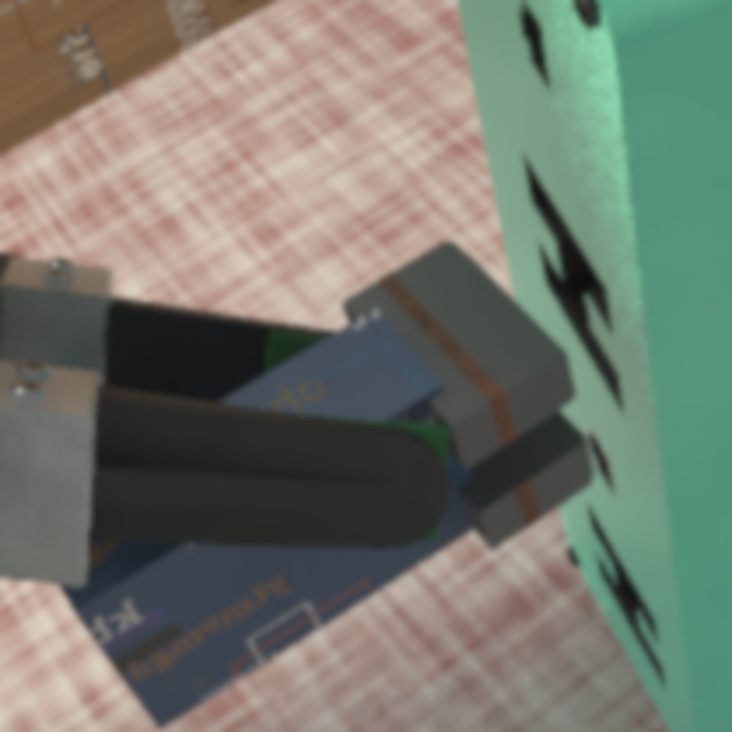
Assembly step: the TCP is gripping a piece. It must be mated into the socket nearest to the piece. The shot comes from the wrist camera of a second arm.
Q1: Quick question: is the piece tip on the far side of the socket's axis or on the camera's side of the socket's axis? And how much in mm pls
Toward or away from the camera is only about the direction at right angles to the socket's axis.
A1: Hard to tell from this view: somewhere between 14.0 mm to the camera's side and 2.0 mm to the camera's side. A closer look or another angle would help.

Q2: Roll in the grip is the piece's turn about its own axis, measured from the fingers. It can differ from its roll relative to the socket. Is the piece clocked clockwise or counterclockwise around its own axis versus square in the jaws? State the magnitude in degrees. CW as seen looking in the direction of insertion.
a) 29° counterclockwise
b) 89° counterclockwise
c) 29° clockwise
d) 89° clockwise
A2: c

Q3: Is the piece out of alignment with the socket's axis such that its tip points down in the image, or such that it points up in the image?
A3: up

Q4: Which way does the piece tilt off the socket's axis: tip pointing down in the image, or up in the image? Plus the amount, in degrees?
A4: up, 9°

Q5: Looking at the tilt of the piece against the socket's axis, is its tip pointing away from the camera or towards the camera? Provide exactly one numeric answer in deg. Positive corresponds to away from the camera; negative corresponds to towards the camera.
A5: 8

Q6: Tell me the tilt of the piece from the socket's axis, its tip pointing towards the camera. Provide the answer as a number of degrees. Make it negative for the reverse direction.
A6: -8

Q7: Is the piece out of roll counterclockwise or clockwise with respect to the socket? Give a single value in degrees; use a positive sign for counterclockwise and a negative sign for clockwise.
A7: 4

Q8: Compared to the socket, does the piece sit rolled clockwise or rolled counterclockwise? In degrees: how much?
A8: counterclockwise, 4°

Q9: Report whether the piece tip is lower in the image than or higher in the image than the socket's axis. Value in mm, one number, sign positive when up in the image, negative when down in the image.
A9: -7.7

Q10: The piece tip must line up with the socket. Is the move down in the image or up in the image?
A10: up
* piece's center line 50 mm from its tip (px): [241, 536]
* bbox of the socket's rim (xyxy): [523, 152, 623, 415]
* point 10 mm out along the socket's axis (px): [514, 309]

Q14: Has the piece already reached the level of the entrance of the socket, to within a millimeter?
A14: no
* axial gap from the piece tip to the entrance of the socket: 12.3 mm
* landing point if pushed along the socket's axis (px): [600, 329]
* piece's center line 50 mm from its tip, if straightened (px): [214, 484]
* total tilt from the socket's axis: 12°
